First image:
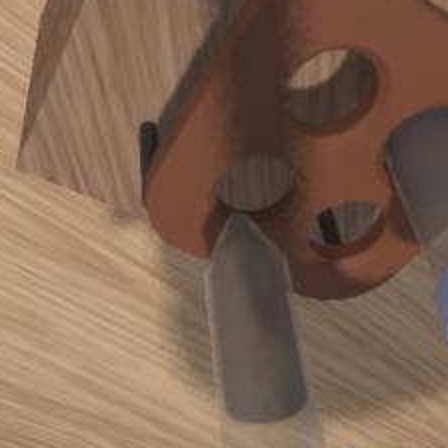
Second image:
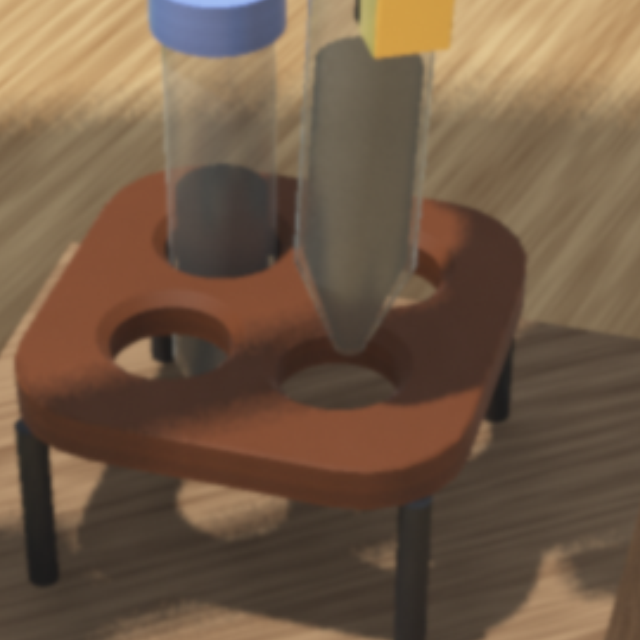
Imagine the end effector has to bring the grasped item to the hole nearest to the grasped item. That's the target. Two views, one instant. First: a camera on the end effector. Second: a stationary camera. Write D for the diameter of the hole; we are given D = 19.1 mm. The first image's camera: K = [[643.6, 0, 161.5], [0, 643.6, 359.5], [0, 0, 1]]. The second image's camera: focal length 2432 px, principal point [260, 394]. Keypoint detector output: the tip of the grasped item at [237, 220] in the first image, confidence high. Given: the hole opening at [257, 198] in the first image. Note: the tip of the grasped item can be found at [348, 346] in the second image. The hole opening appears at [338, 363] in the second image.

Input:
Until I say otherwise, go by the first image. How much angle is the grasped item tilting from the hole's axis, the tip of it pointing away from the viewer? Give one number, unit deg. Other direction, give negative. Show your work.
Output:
Tip at [237, 220]
50 mm back along its center line: [267, 413]
If it were straight, that would be at [269, 406]
The difference has a component of 6.8 px away from the viewer
At about 3.02 px/mm, that's 6.8 / 3.02 = 2.3 mm
Its tail end leans asin(2.3 / 50) = 3° that way, so its tip points toward the viewer
So: -3

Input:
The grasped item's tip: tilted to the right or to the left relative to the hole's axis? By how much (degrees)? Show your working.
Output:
Tip at [237, 220]
50 mm back along its center line: [267, 413]
If it were straight, that would be at [269, 406]
The difference has a component of 2.8 px to the left
At about 5.68 px/mm, that's 2.8 / 5.68 = 0.5 mm
Its tail end leans asin(0.5 / 50) = 1° that way, so its tip points to the right
So: Right, 1°

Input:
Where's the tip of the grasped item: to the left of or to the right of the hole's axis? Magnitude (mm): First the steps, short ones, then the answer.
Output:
Tip at [237, 220], hole at [257, 198]
Gap along the axis ≈ 7.1 mm
Pushed straight in, it lands at [233, 199]
Its miss has a component of 23.4 px to the left
Scale that way ≈ 4.41 px/mm
Offset = 23.4 / 4.41 = 5.3 mm
So: Left, 5.3 mm
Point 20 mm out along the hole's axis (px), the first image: [269, 258]
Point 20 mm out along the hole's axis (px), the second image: [339, 254]
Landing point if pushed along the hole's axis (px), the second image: [348, 384]
